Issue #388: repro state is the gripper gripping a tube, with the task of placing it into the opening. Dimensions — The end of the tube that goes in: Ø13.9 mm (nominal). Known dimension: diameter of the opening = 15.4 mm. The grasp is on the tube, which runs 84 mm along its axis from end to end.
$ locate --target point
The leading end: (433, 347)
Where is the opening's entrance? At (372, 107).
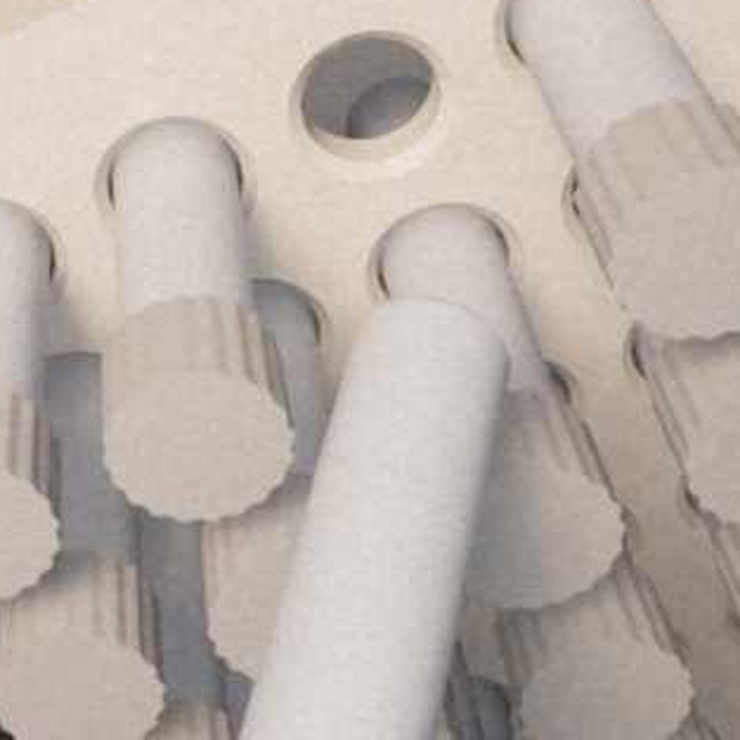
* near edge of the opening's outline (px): (354, 47)
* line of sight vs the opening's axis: 29°
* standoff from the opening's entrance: 43.2 mm
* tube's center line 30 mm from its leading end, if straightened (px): (499, 577)
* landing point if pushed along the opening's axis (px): (367, 121)
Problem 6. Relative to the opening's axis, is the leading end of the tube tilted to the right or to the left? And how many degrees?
right, 21°
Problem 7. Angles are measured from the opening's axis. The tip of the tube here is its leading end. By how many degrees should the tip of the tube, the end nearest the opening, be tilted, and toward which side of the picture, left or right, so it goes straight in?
21° to the left
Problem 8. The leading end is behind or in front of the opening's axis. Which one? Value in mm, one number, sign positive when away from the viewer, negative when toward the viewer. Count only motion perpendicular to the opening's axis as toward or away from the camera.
1.5
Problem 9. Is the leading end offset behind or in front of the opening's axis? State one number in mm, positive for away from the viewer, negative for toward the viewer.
1.5
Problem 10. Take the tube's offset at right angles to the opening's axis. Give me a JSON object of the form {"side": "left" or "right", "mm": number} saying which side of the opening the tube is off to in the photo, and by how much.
{"side": "left", "mm": 0.9}
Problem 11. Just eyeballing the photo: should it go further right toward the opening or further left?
It should go further right.
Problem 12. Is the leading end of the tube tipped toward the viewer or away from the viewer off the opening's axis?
toward
